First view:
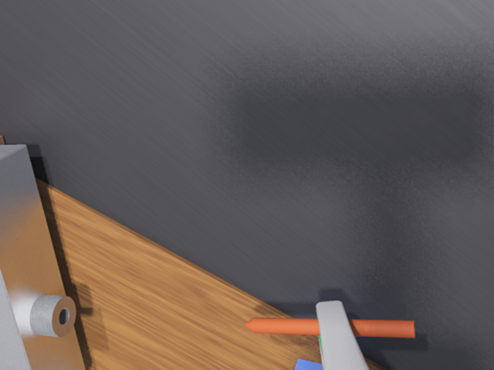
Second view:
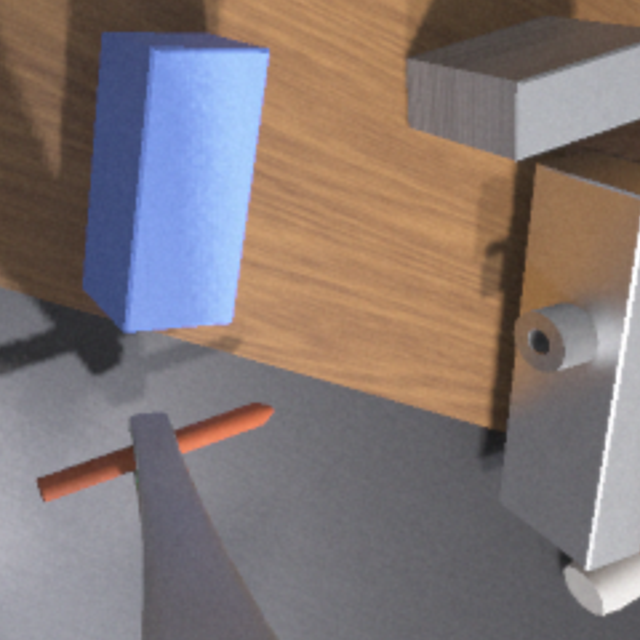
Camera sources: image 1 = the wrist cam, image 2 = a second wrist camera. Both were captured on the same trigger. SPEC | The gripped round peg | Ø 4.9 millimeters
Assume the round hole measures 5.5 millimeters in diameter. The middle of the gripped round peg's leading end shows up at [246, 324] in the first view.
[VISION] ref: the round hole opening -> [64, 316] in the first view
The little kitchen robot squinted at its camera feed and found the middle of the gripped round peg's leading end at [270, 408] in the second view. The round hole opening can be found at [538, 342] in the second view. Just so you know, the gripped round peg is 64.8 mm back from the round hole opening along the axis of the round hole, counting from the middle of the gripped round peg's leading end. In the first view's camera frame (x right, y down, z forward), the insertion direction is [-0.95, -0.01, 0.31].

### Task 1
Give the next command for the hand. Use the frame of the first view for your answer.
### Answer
Tilt the gripped round peg's back end 3.2° toward the bottom of the picture and 2.5° further from the camera, pivoting on its leading end. Move the gripped round peg 2.5 mm toward the bottom of the picture and 2.8 mm nearer to the camera. Then guide it straight in.
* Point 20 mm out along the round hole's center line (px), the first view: [115, 321]
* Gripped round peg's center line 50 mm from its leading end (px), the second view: [47, 488]
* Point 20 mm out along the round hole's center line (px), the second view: [463, 363]
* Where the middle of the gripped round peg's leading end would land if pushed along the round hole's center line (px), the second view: [524, 336]
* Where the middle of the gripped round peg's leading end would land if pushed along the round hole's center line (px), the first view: [70, 309]
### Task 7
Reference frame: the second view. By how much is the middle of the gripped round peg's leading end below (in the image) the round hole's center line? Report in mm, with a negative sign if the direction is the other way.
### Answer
-2.1
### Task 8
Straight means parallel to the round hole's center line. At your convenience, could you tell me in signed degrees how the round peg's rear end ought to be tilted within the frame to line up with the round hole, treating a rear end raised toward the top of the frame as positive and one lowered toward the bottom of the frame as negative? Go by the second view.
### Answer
+3.2°
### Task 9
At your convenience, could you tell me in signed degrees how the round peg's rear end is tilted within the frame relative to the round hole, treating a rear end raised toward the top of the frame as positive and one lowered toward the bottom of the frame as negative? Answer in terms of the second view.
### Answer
-3.2°
